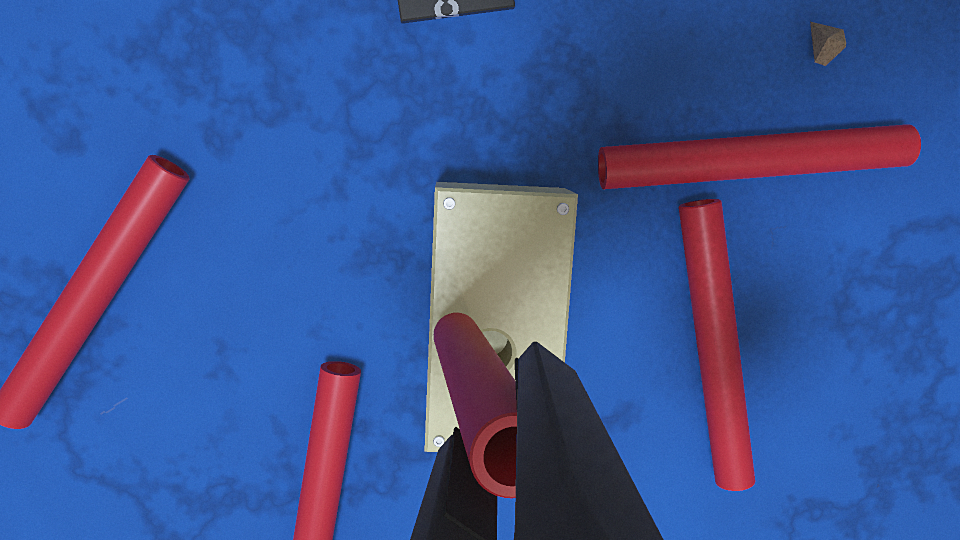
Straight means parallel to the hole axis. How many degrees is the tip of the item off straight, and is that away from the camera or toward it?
5°, away from the camera

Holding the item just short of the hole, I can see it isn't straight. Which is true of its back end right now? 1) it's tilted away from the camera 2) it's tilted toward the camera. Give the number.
2

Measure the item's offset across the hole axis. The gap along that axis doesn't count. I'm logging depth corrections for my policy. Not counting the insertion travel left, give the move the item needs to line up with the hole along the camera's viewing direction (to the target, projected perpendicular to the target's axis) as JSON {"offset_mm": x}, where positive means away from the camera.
{"offset_mm": 11.5}

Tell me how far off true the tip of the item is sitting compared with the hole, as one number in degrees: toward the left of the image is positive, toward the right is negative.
5°

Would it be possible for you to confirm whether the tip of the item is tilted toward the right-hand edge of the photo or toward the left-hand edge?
It is tilted toward the left-hand edge.

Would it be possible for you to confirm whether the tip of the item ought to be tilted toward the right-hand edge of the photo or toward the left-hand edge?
It ought to be tilted toward the right-hand edge.

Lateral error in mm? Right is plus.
-11.9 mm

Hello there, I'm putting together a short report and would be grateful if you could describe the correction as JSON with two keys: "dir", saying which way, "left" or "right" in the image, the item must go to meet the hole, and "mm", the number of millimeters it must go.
{"dir": "right", "mm": 11.9}
